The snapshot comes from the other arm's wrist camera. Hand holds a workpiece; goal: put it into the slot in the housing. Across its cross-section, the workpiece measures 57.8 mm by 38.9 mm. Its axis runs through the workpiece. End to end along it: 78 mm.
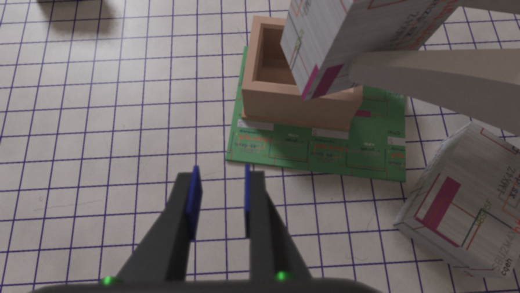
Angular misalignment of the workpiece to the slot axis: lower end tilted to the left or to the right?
Left
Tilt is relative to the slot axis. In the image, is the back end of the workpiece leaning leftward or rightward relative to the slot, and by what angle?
Rightward, 5.7°
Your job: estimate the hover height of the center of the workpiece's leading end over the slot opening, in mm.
21.2
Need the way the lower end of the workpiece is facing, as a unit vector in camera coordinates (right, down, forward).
[-0.09, 0.31, 0.95]
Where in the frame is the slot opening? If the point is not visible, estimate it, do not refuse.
[305, 56]
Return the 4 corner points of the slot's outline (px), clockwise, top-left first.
[263, 25], [352, 34], [350, 89], [255, 79]
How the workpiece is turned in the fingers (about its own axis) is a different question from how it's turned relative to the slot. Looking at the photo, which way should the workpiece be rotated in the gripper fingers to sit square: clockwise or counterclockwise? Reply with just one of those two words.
clockwise
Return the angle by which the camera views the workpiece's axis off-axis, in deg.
36.6
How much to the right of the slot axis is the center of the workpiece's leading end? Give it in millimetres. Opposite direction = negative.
19.5
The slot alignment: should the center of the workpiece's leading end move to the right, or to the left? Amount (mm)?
19.5 mm left
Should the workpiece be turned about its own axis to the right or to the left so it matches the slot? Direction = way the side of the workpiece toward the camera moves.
Left
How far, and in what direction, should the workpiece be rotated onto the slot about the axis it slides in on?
25.9 degrees clockwise
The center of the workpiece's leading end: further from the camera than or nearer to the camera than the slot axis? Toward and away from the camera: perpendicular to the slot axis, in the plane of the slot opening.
Nearer
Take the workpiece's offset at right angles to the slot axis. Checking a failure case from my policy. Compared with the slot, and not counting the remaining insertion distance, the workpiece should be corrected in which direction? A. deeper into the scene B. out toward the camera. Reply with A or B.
A
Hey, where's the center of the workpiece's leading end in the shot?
[336, 60]
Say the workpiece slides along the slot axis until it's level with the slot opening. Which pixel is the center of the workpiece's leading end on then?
[329, 79]
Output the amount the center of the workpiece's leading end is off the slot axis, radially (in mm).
23.0
